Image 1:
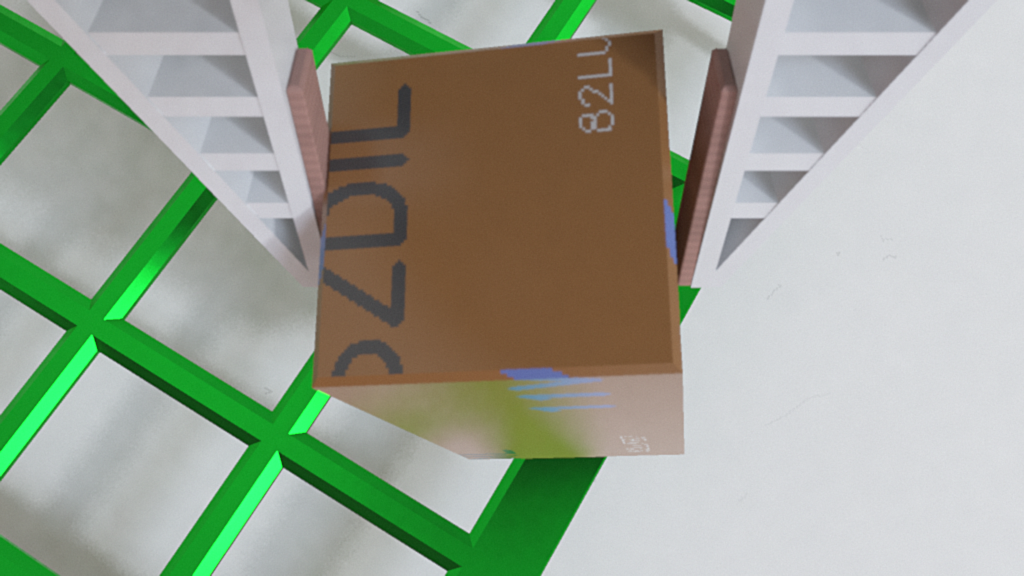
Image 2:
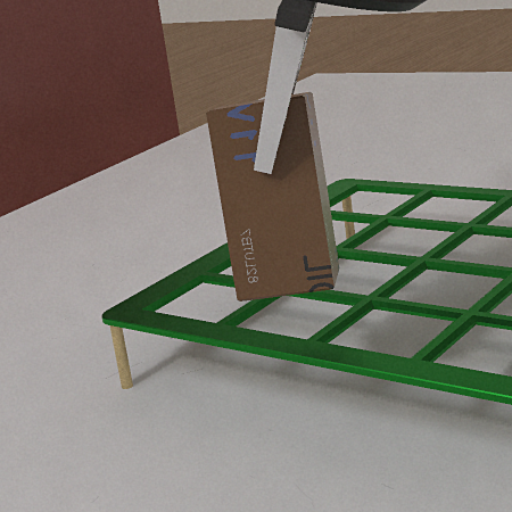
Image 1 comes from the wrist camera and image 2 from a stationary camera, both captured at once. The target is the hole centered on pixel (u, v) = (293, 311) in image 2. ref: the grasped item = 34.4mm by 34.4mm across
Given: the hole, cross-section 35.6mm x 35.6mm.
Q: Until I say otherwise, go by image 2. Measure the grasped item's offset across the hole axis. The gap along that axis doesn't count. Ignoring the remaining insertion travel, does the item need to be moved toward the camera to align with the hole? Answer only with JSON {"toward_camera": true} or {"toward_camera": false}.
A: {"toward_camera": false}
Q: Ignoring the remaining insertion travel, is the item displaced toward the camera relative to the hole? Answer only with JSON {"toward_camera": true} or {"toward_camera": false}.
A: {"toward_camera": true}
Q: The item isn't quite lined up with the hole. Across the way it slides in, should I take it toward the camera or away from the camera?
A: away
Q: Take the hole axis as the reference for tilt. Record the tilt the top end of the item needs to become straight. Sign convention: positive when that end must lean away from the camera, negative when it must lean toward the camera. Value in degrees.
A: -11°
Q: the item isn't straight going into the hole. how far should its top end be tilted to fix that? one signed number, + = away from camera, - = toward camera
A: -11°
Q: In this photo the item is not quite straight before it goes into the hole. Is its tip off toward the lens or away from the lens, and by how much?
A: Toward the lens, 11°
